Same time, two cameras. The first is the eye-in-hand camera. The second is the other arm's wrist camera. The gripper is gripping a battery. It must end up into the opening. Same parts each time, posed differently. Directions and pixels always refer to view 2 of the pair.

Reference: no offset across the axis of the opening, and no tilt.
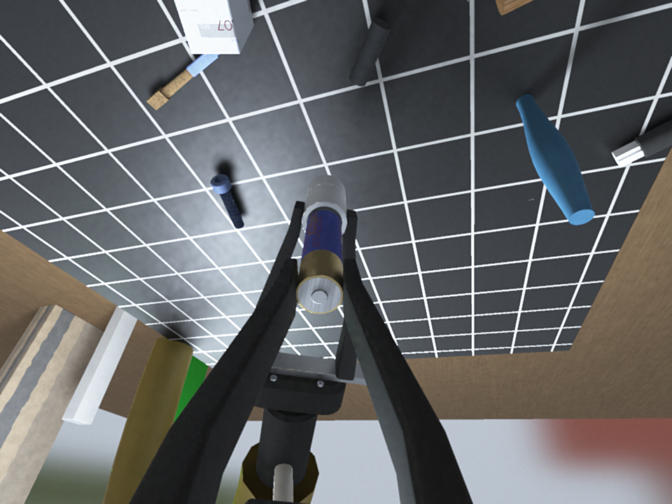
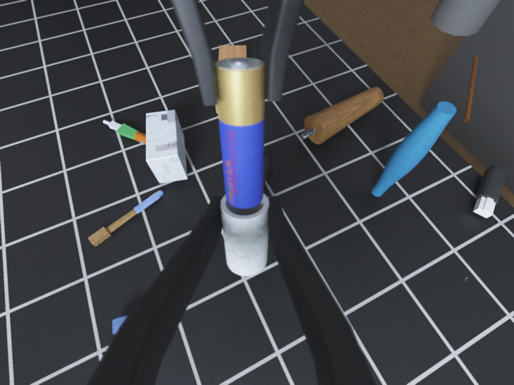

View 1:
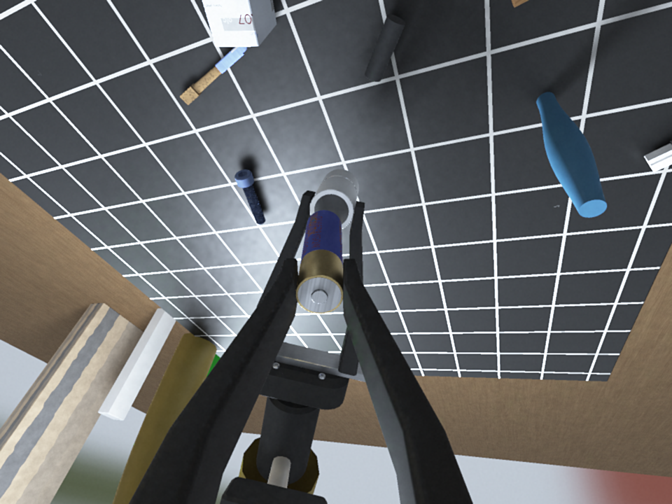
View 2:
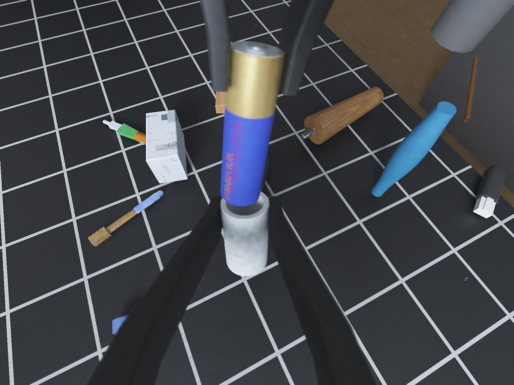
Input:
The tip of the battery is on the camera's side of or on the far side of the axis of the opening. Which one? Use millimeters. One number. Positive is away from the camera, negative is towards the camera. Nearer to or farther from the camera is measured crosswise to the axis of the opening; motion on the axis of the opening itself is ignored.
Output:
-5.7
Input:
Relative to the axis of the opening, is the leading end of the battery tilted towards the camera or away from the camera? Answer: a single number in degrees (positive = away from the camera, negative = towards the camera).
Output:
+2.4
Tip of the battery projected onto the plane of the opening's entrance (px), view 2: [241, 209]
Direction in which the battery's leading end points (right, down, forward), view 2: [-0.13, 0.75, 0.65]

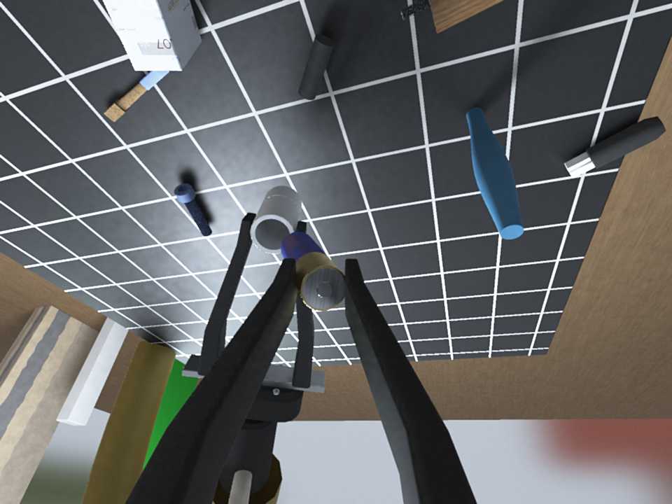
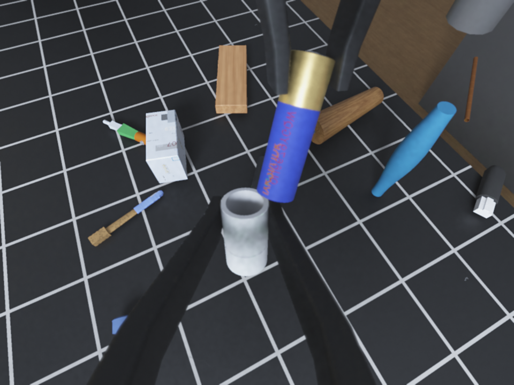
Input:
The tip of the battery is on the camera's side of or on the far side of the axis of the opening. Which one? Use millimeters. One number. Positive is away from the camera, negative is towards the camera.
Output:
-2.0
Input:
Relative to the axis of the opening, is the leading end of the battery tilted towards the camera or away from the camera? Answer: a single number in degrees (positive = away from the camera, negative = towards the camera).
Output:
-16.7
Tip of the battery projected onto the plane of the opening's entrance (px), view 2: [274, 204]
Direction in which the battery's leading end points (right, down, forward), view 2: [-0.22, 0.90, 0.37]

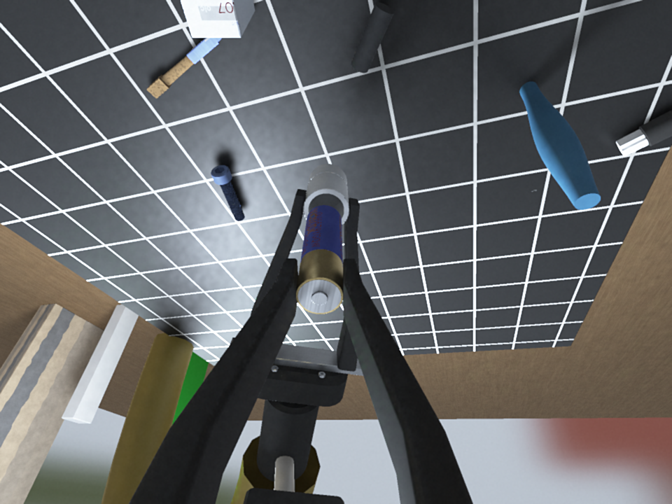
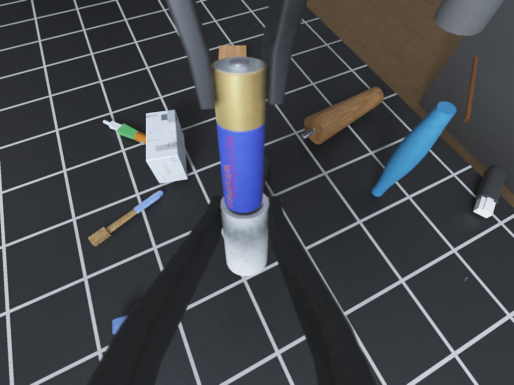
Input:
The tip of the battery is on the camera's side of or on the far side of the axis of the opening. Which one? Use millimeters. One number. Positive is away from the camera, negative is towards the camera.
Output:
-4.2
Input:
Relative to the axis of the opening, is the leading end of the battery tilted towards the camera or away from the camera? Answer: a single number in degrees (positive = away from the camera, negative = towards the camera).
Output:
+3.4
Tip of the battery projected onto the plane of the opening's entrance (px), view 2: [243, 207]
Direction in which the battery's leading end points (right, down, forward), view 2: [-0.01, 0.74, 0.67]
